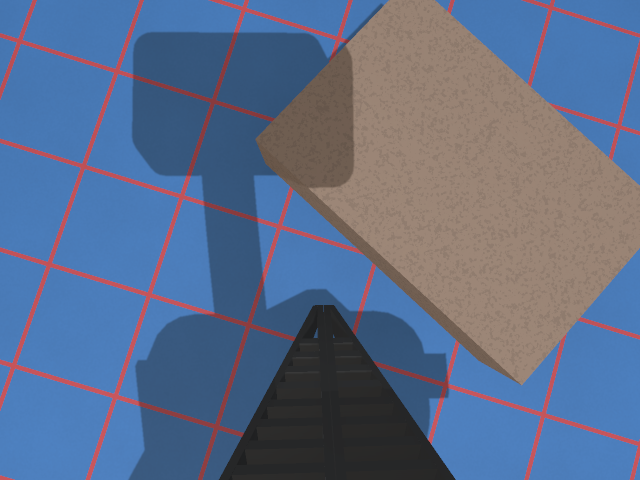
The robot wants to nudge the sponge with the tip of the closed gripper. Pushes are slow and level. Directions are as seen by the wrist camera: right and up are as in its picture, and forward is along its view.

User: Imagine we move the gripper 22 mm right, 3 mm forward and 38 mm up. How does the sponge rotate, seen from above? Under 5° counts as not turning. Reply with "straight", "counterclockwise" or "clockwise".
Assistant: clockwise

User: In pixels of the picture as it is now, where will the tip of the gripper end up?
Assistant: [396, 184]

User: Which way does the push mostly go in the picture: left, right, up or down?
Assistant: up

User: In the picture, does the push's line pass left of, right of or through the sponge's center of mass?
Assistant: Left of it
